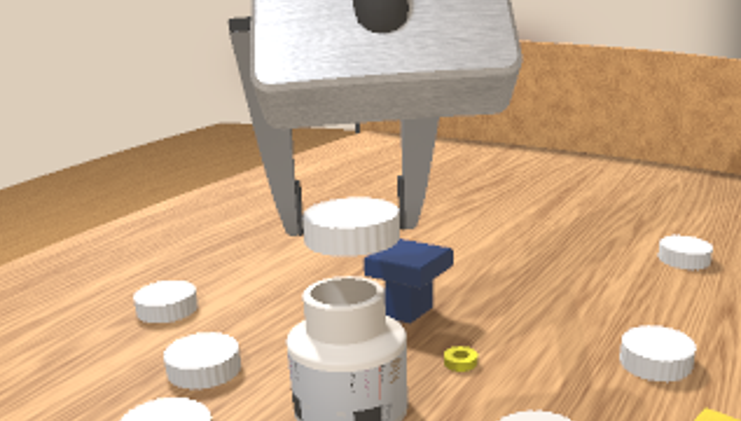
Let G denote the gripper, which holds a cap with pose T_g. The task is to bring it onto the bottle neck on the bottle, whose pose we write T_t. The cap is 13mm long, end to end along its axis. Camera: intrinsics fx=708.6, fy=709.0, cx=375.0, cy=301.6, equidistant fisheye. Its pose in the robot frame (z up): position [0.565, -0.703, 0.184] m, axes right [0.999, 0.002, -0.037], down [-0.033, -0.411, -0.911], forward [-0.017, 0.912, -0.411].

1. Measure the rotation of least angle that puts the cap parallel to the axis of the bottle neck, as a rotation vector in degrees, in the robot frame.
[-1, 0, 0]

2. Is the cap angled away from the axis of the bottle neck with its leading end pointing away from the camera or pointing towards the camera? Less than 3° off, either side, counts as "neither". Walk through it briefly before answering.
If it were straight, the cap would be seen about 71° from end-on
It's seen about 70° from end-on
Its top leans 71 - 70 = 1° towards the camera, so its leading end points away from the camera
Answer: neither

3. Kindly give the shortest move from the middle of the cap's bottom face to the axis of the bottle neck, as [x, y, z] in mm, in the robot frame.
[-5.3, -2.0, 0.0]

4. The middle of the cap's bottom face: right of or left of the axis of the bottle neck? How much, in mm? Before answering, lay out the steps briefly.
Leading end at x=352, y=238, bottle neck at x=343, y=291
Gap along the axis ≈ 25.4 mm
Pushed straight on, it lands at x=354, y=289
Its miss has a component of 11.4 px right
Scale that way ≈ 2.11 px/mm
Offset = 11.4 / 2.11 = 5.4 mm
Answer: right, 5.4 mm

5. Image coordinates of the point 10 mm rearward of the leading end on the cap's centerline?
x=351, y=218

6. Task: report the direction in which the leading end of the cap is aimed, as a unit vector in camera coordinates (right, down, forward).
[0.04, 0.90, 0.43]

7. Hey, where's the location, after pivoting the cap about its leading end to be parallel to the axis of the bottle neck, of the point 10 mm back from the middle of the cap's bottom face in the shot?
x=351, y=218
